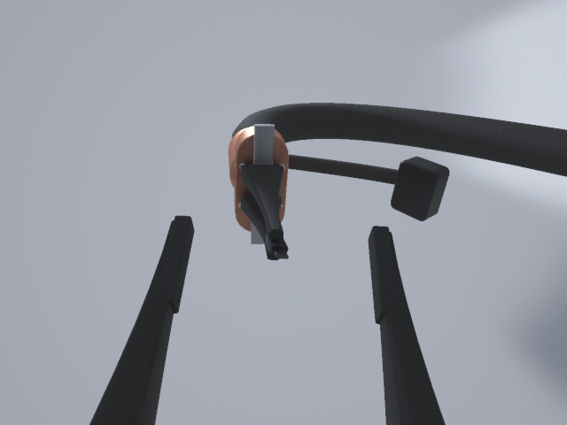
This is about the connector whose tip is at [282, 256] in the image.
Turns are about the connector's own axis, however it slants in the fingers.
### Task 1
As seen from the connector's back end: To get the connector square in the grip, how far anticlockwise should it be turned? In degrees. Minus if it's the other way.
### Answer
-13

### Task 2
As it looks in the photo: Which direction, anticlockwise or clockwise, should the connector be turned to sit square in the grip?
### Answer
anticlockwise

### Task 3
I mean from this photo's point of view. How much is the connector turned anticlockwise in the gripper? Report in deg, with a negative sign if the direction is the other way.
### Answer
-13
